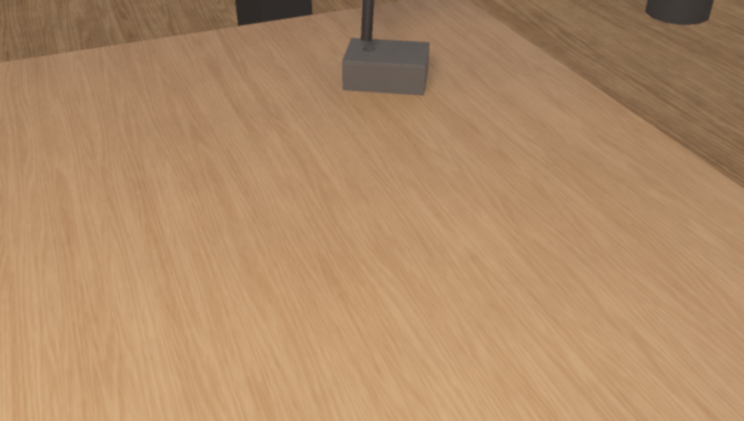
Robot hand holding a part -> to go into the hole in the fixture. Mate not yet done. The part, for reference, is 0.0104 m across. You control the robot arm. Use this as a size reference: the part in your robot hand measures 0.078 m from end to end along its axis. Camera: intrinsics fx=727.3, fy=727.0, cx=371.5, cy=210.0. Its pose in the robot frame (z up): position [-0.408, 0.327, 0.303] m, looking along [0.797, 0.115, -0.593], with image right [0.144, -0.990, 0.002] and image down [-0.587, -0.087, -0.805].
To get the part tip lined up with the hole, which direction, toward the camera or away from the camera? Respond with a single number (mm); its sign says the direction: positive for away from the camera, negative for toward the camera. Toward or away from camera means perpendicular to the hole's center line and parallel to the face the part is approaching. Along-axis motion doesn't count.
3.3
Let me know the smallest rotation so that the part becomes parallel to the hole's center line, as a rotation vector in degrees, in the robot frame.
[-2, -8, 0]
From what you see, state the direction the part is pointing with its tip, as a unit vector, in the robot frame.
[-0.14, 0.04, -0.99]
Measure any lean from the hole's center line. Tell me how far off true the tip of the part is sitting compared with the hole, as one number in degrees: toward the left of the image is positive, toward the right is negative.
3°
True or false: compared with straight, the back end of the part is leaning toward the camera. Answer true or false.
false
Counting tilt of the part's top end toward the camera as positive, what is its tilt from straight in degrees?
-8°
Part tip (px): x=366, y=39
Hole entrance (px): x=369, y=48
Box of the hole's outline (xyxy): [362, 46, 375, 51]
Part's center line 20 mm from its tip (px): x=367, y=17
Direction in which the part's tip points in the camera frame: [-0.06, 0.88, 0.48]
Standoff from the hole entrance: 10.3 mm
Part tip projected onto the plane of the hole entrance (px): x=366, y=50
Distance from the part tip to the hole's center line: 4.1 mm
